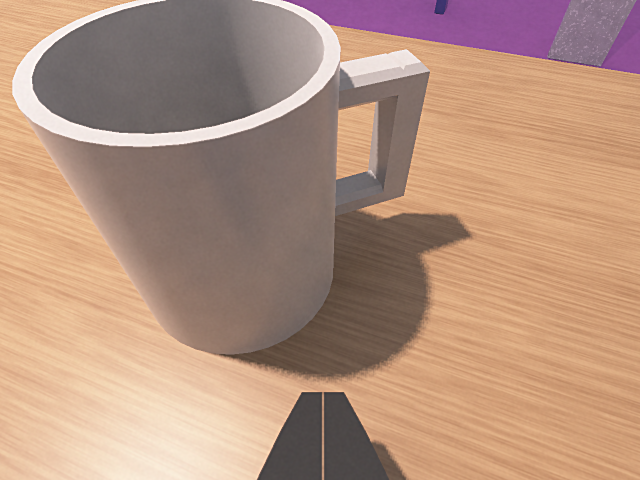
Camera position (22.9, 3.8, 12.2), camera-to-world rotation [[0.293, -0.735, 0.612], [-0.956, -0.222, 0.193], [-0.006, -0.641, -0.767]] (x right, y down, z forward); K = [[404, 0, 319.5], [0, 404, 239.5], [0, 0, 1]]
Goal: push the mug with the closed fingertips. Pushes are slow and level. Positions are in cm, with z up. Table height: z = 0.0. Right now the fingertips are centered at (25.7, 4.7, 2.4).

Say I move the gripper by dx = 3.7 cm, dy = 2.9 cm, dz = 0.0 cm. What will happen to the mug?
It slides along with almost no turn.

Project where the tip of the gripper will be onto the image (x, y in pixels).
(264, 261)

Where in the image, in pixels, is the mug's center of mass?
(244, 194)
